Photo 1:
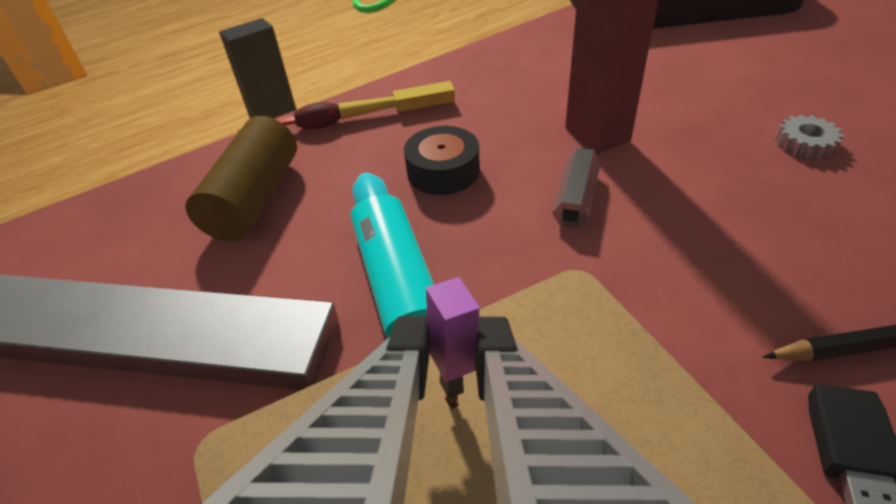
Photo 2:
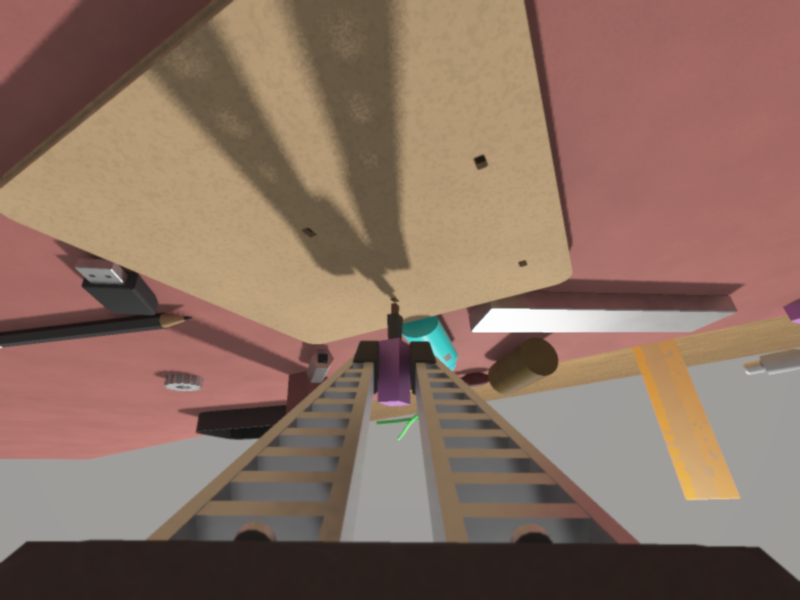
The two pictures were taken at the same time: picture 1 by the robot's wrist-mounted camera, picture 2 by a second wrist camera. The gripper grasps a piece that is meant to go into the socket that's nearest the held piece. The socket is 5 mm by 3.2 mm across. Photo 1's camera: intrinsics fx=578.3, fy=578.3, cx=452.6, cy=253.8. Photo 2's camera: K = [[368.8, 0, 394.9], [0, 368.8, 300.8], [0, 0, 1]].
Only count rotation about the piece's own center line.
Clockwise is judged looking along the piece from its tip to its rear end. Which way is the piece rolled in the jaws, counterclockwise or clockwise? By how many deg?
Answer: 25 degrees clockwise
